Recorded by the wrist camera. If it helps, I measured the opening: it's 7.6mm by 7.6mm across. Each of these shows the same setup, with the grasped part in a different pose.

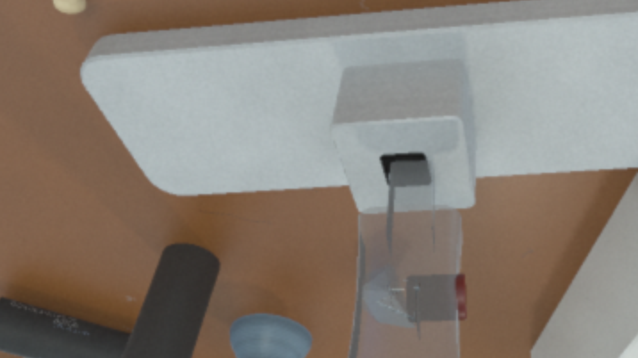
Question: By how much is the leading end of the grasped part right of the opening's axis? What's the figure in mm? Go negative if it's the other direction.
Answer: 1
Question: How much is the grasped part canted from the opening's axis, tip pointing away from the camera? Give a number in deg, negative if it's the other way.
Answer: 1
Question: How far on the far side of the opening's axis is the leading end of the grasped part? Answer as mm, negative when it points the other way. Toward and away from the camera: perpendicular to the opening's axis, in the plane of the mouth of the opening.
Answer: 1
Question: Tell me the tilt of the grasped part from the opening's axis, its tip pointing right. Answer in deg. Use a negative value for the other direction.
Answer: -3
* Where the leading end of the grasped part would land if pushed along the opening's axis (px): [413, 174]

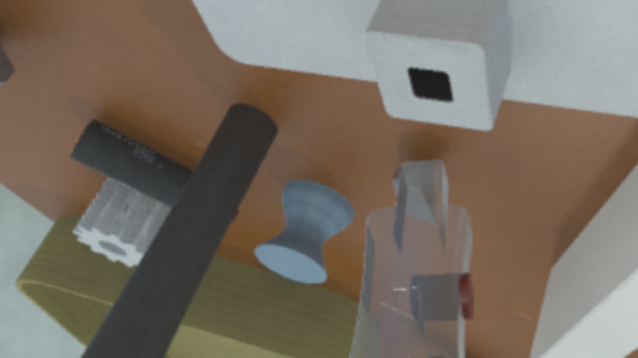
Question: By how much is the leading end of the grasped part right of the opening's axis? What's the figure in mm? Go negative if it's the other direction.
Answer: 5
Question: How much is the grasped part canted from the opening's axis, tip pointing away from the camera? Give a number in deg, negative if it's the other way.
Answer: 13
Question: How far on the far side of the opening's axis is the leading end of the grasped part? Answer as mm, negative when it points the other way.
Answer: 1
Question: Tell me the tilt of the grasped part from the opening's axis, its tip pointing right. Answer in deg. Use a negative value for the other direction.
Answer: -10
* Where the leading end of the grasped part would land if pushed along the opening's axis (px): [453, 99]

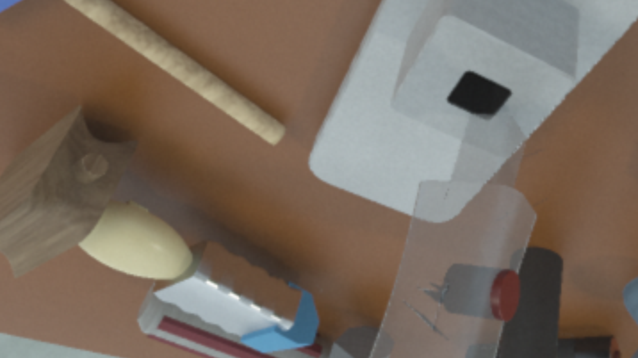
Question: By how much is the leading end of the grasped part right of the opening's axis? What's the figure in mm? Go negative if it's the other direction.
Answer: 4
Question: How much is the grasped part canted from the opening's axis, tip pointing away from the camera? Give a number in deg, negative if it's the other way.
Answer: -14
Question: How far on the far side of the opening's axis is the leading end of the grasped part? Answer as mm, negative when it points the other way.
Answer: 2
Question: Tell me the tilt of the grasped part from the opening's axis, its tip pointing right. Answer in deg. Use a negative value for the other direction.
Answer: 6
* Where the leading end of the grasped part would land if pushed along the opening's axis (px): [501, 107]

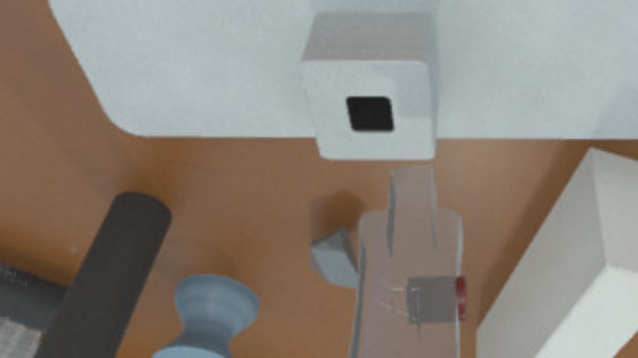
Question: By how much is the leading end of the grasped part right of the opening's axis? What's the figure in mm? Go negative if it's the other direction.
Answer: 9
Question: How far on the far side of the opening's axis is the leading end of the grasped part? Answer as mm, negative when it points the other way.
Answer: 4
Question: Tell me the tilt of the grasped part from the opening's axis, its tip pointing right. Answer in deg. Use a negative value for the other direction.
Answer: -3
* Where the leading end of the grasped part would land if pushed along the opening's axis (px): [418, 141]

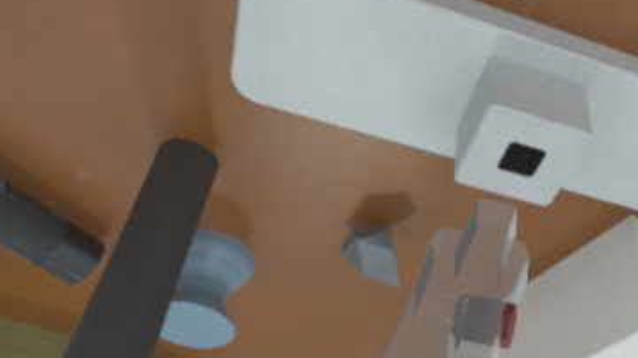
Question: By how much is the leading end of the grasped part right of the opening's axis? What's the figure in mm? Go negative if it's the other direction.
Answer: -5
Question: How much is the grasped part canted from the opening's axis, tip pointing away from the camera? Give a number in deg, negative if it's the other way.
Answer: 11
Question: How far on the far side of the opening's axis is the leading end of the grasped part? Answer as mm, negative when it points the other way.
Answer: -2
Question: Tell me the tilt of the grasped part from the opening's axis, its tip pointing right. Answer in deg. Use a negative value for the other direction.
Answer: 13
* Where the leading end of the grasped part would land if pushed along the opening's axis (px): [496, 152]

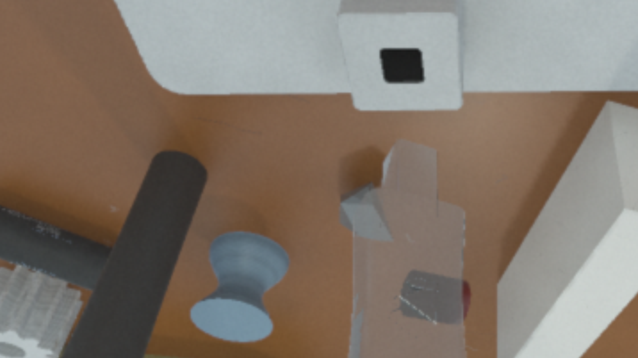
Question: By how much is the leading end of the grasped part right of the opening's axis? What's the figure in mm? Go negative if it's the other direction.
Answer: 3
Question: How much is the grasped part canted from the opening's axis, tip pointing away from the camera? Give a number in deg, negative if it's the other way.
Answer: -5
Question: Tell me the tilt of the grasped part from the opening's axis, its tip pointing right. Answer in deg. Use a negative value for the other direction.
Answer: -4
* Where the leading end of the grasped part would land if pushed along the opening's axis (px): [420, 66]

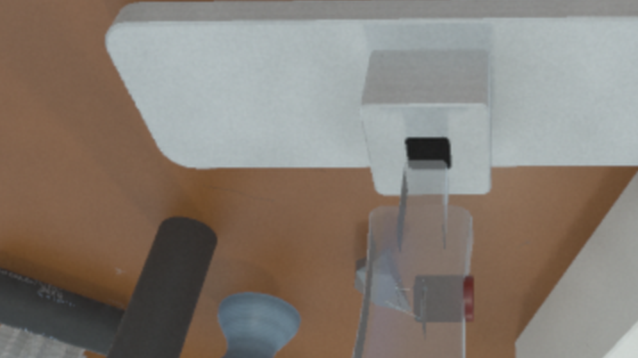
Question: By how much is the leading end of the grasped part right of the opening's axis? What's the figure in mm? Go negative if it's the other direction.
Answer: 0
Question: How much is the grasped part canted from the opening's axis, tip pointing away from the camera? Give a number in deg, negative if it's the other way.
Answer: 0
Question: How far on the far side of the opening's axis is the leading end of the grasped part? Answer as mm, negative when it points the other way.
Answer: 0
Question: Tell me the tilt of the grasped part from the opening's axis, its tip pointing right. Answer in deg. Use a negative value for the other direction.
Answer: 0
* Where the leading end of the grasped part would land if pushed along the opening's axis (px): [428, 153]

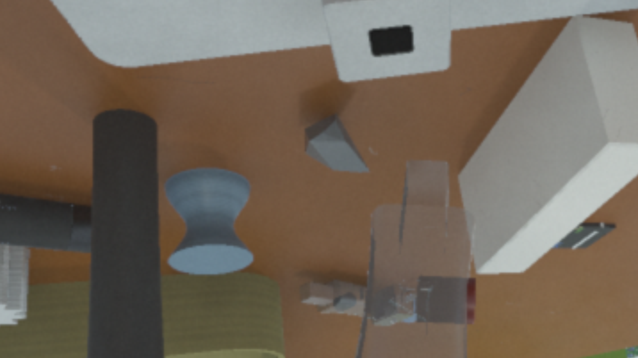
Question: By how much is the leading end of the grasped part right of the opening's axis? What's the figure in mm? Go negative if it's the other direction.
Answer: 3
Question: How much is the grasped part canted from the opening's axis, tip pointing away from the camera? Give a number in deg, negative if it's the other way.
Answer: 18
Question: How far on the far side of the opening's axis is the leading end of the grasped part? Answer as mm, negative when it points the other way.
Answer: 3
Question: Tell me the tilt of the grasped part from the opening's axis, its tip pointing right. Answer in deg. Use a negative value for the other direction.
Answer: 11
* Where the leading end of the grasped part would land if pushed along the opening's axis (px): [406, 48]
